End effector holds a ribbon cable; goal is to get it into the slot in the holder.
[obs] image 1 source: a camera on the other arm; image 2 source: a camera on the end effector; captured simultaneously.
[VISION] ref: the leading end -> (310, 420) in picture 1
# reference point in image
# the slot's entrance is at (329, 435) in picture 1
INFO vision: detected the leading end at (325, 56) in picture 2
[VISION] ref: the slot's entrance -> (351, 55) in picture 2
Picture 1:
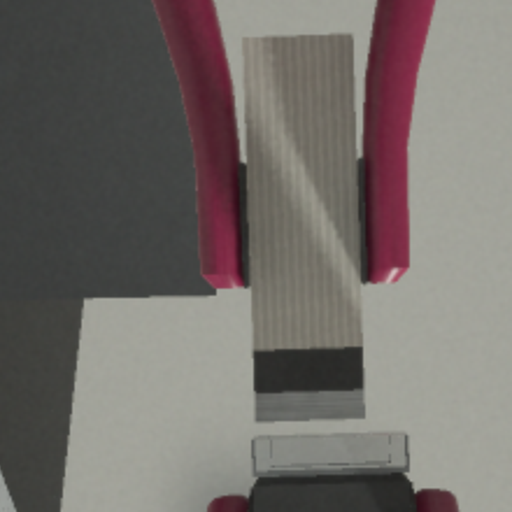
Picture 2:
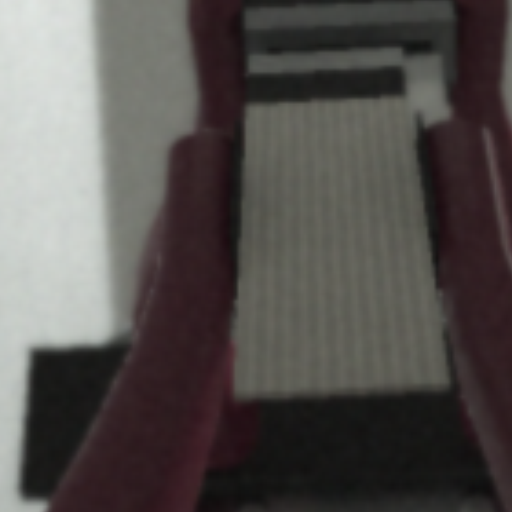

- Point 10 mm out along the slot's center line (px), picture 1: (327, 363)
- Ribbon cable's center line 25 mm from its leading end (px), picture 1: (304, 240)
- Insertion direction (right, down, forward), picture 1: [0.03, 1.00, 0.03]
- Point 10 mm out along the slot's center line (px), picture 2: (354, 102)
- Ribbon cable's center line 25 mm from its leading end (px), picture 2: (331, 185)
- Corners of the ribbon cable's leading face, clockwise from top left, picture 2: (248, 55), (401, 47), (401, 56), (249, 64)
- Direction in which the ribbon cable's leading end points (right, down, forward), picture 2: [0.01, -0.38, 0.93]
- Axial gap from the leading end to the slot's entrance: 2.1 mm
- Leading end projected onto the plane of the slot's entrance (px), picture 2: (324, 46)
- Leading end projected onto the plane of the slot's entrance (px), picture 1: (310, 435)
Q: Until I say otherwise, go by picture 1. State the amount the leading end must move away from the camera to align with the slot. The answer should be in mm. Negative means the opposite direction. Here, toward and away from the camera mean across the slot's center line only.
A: -1.2
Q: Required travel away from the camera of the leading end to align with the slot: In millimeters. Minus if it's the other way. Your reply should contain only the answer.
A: -1.2
